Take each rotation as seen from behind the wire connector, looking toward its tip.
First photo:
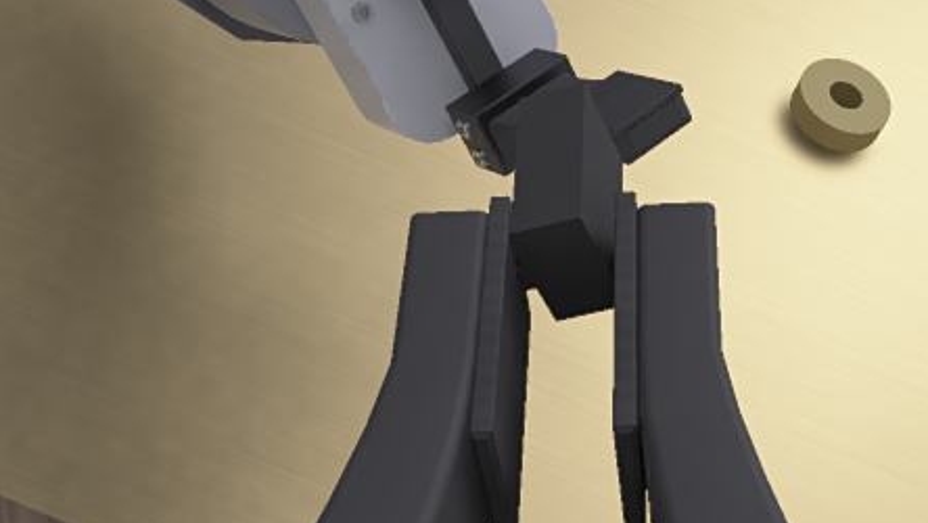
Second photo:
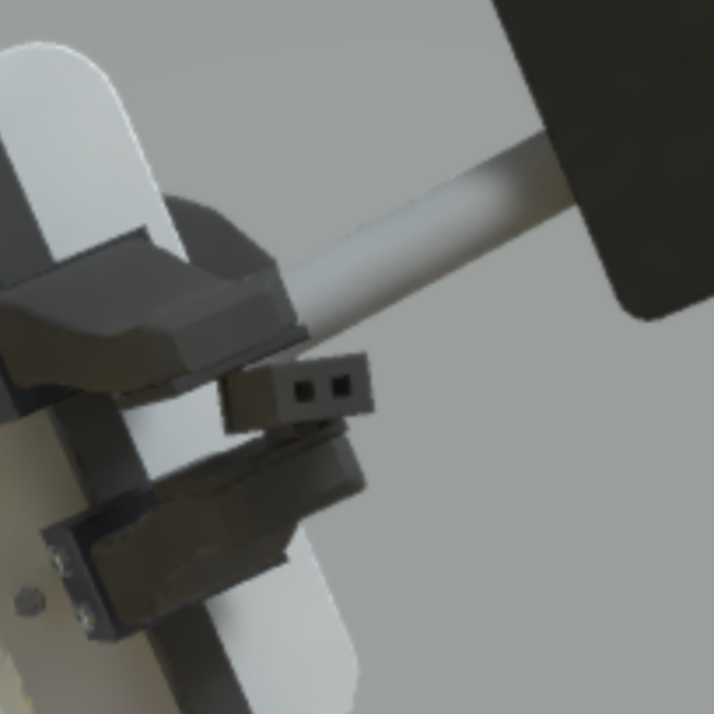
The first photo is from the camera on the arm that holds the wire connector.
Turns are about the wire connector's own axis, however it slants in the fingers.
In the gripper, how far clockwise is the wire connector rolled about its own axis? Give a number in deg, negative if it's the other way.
-15.5
